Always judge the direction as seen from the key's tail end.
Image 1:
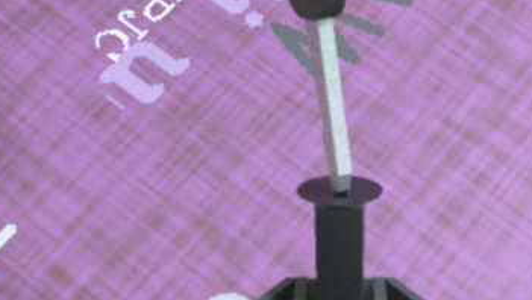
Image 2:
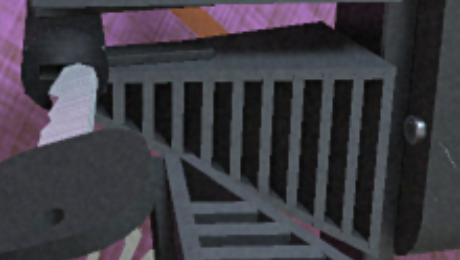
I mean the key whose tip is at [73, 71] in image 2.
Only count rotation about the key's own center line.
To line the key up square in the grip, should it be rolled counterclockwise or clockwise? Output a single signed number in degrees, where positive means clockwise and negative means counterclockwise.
19

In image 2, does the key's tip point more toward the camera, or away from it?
Away
